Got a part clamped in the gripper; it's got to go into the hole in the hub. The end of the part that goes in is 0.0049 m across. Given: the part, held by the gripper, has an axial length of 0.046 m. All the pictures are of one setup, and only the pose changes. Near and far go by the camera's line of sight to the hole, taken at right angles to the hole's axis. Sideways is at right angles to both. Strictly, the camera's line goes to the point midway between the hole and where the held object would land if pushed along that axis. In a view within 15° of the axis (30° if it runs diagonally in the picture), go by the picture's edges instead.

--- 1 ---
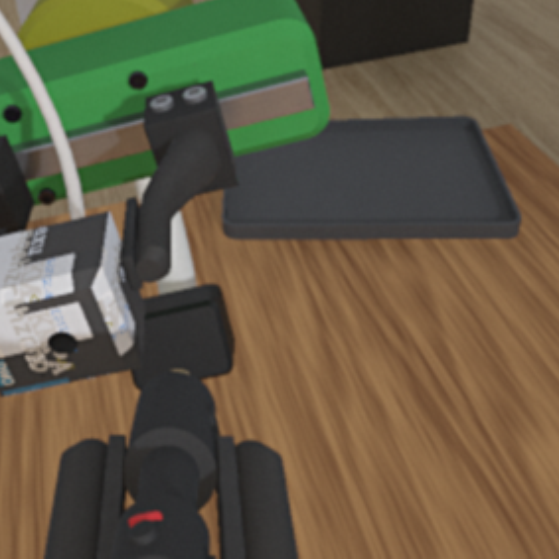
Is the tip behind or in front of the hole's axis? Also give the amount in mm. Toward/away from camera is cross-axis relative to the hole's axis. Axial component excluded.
in front, 3.1 mm
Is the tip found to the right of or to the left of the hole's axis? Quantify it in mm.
right, 19.3 mm
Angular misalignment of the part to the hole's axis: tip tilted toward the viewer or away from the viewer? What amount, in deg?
away, 21°

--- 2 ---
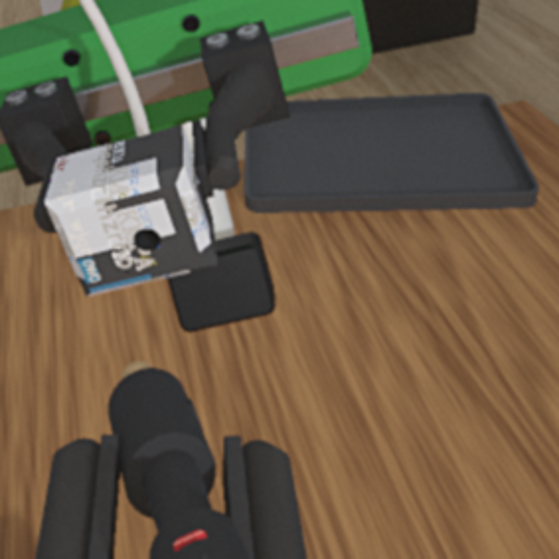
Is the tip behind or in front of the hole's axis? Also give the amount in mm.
behind, 6.7 mm
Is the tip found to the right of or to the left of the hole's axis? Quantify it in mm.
left, 0.3 mm
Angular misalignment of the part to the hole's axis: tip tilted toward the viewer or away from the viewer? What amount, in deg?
away, 17°

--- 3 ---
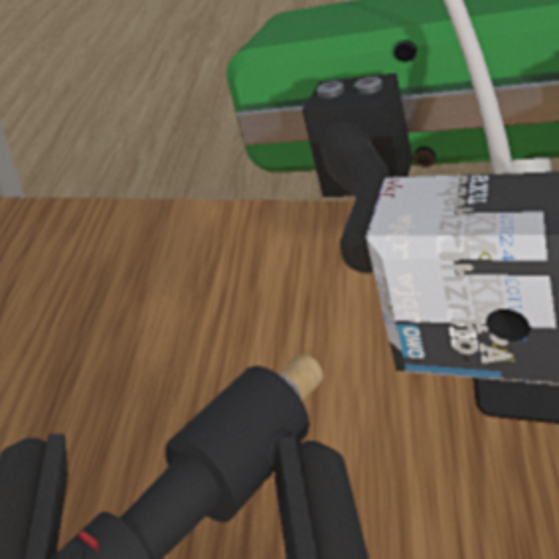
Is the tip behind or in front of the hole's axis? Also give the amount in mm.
behind, 15.0 mm
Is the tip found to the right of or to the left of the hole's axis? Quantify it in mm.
left, 23.5 mm
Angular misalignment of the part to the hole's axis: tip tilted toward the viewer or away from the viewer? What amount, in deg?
toward, 1°

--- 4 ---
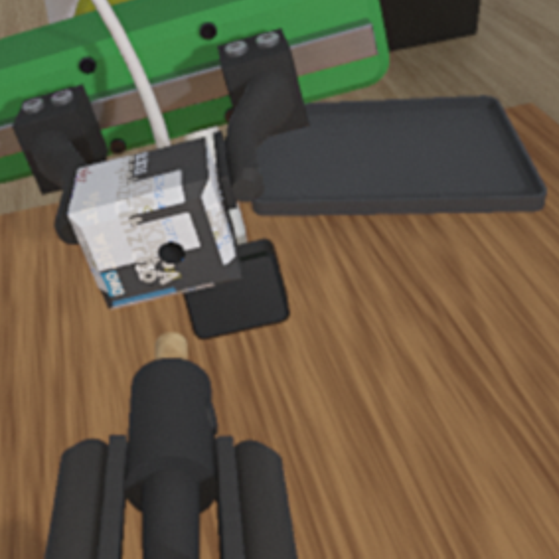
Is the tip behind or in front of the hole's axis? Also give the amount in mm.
0.0 mm
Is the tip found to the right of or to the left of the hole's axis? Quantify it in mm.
0.0 mm
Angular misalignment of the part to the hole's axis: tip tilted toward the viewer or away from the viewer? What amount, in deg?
0°

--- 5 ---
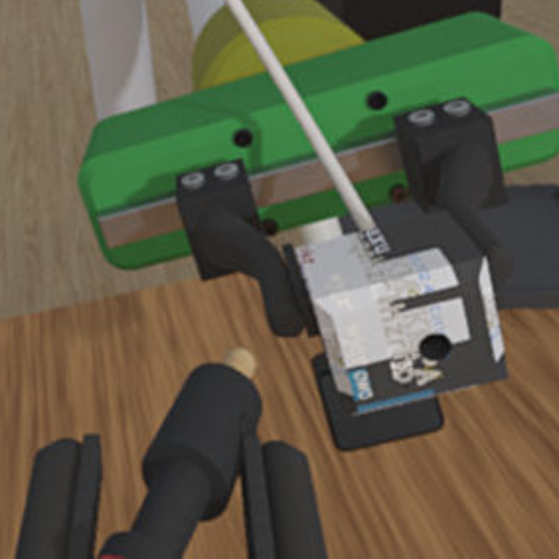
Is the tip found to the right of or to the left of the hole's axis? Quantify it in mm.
left, 28.6 mm

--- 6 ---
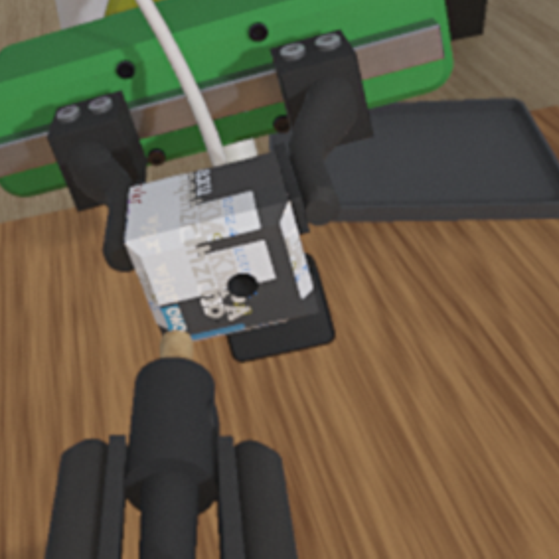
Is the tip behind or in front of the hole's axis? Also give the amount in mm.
behind, 3.3 mm
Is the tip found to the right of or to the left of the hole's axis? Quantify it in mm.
left, 10.8 mm
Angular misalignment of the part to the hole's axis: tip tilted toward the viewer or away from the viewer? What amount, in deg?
toward, 2°
